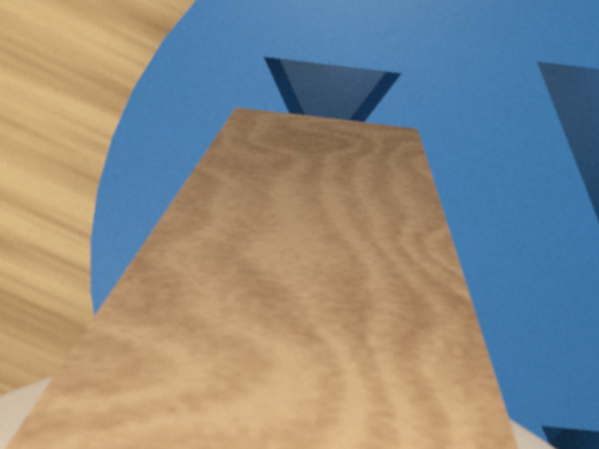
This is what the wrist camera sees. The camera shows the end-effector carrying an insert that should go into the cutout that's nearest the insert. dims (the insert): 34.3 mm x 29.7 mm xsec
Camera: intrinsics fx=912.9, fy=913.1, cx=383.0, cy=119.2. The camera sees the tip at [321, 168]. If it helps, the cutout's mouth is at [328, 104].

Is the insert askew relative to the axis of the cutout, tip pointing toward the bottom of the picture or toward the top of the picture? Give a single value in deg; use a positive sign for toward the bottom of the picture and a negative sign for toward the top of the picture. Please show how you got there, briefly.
Tip at [321, 168]
50 mm back along its center line: [307, 262]
If it were straight, that would be at [310, 263]
The difference has a component of 1.8 px toward the top of the picture
At about 6.92 px/mm, that's 1.8 / 6.92 = 0.3 mm
Its back end leans asin(0.3 / 50) = 0° that way
Answer: 0
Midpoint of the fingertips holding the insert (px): [287, 401]
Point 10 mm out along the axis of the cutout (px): [327, 111]
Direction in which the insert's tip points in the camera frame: [-0.03, -0.20, 0.98]
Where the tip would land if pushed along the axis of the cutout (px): [328, 104]
